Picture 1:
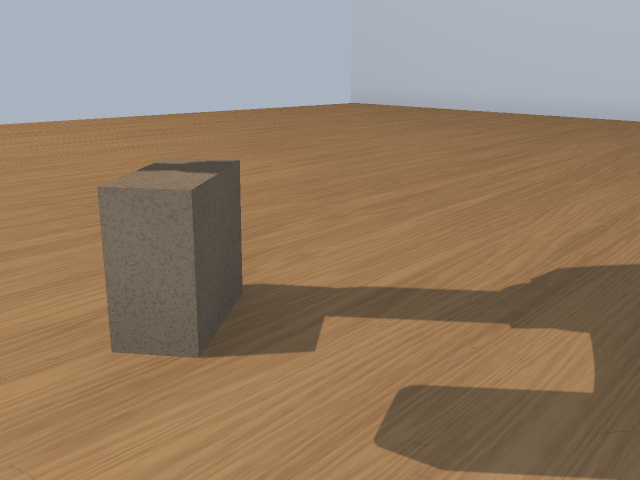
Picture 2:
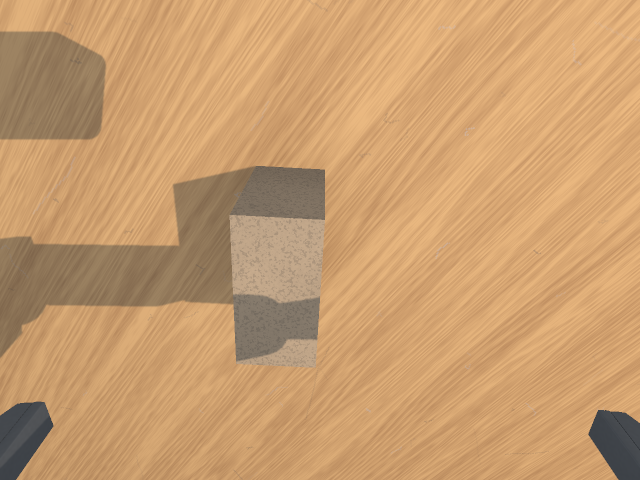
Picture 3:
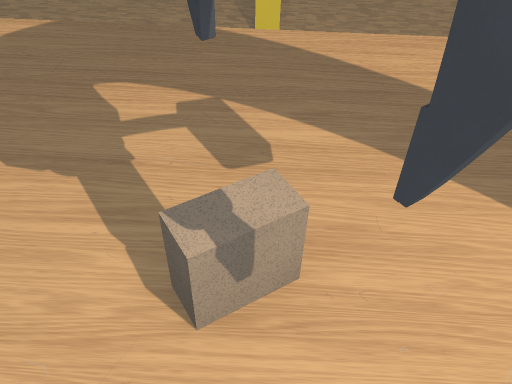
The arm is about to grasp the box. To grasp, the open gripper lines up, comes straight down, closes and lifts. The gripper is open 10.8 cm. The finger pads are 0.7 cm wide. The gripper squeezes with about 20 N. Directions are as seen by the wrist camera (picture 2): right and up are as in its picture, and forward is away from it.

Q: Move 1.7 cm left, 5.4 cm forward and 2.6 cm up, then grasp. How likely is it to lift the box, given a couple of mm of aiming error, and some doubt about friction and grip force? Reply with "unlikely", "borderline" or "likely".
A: borderline

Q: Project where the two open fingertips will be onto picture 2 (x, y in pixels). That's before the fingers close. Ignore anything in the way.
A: [105, 265] and [433, 270]

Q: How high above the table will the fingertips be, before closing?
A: 5.6 cm

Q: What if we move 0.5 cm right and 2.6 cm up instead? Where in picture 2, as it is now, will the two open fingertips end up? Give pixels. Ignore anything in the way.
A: [75, 283] and [616, 290]

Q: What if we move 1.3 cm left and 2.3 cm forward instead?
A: [55, 375] and [479, 381]

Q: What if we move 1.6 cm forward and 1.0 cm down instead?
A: [93, 429] and [548, 436]

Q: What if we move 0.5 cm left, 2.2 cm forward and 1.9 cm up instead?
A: [85, 303] and [514, 309]

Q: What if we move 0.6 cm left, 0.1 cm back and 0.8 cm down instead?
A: [19, 453] and [563, 462]

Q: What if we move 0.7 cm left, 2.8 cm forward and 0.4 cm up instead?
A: [93, 354] and [496, 360]
